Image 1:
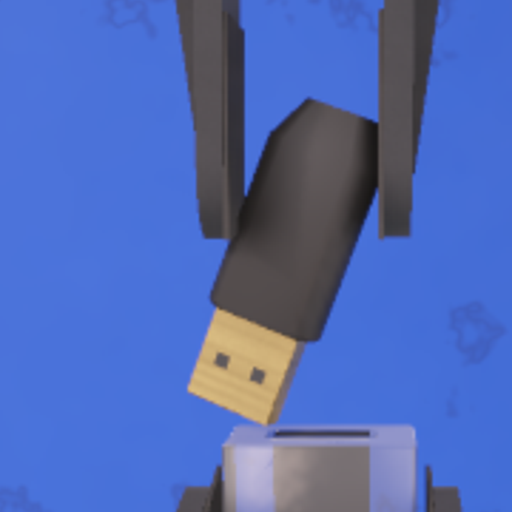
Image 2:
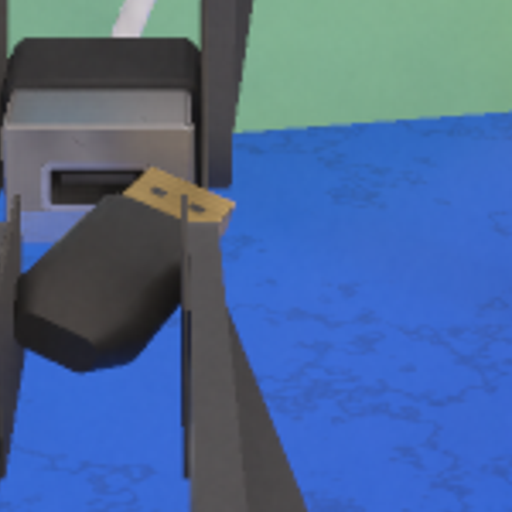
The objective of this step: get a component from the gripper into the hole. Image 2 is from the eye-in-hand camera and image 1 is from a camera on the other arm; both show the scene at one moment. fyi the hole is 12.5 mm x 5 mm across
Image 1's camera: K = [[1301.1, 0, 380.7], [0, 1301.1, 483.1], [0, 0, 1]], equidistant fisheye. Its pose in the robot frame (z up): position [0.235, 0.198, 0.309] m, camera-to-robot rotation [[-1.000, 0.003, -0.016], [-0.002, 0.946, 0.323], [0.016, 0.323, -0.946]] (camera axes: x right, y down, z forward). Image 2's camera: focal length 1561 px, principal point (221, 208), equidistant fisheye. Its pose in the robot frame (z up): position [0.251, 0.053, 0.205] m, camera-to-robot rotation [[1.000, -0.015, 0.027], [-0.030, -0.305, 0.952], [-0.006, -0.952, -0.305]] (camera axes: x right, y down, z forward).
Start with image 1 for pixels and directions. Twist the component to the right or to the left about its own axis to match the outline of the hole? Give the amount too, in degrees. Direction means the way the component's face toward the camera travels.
Right, 16 deg

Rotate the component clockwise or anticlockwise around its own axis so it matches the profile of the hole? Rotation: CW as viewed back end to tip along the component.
Anticlockwise

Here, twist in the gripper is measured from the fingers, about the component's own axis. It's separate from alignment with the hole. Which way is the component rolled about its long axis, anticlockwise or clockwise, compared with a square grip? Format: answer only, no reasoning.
Clockwise

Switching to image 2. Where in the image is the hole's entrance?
(97, 187)

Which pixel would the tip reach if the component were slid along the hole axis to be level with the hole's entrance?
(188, 187)

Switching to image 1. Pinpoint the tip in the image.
(231, 408)

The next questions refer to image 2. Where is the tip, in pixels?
(188, 198)

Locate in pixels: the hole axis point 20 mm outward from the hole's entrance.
(90, 256)

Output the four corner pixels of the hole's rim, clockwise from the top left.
(48, 169), (145, 169), (145, 204), (49, 204)

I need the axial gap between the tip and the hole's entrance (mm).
3.5 mm

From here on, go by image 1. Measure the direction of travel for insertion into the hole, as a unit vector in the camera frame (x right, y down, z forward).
[0.00, 0.98, 0.20]

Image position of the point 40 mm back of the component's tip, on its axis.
(339, 119)

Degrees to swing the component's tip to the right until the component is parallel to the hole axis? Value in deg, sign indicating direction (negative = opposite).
+21

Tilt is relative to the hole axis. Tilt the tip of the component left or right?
Right

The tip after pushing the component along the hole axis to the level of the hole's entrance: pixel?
(232, 434)

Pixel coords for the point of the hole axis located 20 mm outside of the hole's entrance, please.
(320, 281)

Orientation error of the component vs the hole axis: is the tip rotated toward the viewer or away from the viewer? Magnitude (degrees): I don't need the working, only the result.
Away, 3 deg

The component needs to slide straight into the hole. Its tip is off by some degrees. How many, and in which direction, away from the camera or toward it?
3 degrees, away from the camera.

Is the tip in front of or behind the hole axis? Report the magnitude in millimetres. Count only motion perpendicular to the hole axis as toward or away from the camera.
Behind, 1.0 mm

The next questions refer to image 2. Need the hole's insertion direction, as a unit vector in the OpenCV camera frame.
[-0.03, -0.43, 0.90]

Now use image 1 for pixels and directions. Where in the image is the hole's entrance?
(321, 434)

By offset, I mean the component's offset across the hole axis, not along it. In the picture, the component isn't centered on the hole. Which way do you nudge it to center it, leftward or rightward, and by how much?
Rightward, 11.8 mm

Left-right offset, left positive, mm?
11.8 mm

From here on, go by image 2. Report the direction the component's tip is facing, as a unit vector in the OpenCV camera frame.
[0.33, -0.37, 0.87]

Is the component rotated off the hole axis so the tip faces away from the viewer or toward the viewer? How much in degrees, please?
Away, 1 deg
